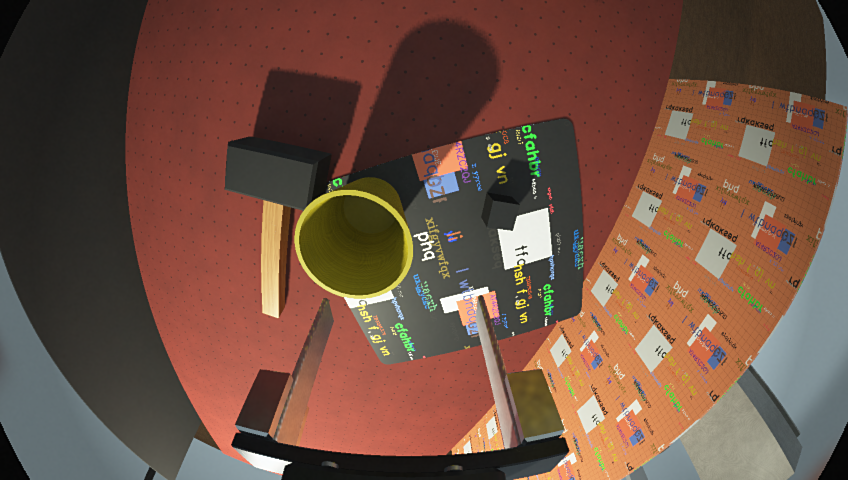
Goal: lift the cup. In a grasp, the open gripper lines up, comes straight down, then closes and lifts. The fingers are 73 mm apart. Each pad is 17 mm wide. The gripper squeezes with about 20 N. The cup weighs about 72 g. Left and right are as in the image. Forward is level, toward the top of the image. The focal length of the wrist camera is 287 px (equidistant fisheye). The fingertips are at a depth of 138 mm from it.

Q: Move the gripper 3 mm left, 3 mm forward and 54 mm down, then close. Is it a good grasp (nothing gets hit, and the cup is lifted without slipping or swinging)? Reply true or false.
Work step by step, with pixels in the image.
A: Open fingertips: [346, 254] and [457, 251]
Their height above the table: 99 mm
Way in: clear.
Between the pads: nothing. They close 9 mm short of it.
Answer: false
